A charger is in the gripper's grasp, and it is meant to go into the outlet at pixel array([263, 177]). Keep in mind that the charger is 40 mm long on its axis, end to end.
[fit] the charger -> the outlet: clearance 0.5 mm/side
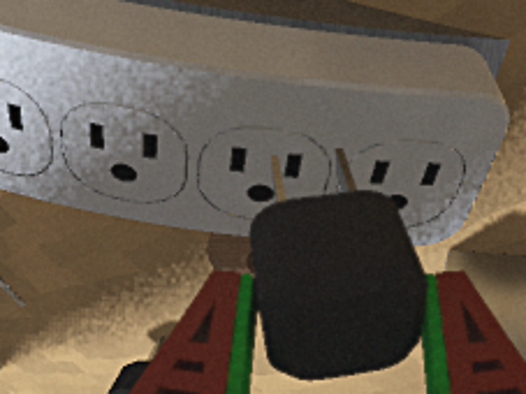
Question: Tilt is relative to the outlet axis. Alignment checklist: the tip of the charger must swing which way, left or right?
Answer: right
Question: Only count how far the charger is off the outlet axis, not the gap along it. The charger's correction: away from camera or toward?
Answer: Away from the camera.
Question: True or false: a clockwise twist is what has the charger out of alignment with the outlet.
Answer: False
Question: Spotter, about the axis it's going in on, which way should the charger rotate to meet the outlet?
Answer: Clockwise
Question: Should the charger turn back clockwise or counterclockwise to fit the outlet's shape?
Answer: clockwise
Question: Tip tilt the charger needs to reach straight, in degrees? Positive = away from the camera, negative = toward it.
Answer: -6°
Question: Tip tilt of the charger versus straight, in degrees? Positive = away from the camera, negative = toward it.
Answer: +6°
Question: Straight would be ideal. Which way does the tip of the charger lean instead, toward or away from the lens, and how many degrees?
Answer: Away from the lens, 6°
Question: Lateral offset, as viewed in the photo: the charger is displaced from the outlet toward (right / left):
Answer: Right
